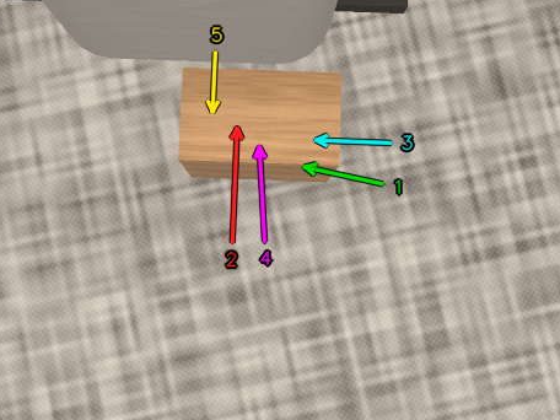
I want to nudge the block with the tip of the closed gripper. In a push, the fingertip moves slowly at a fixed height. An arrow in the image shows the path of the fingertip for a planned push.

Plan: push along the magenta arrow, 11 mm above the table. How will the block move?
It slides along with almost no turn.
